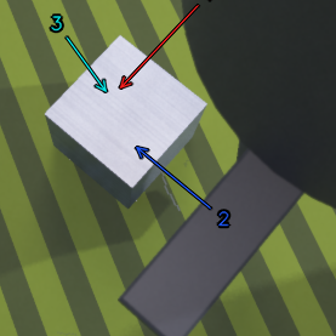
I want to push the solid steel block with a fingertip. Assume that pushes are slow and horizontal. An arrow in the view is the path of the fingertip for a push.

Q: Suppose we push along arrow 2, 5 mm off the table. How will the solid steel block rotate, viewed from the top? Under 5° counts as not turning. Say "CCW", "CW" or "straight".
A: straight
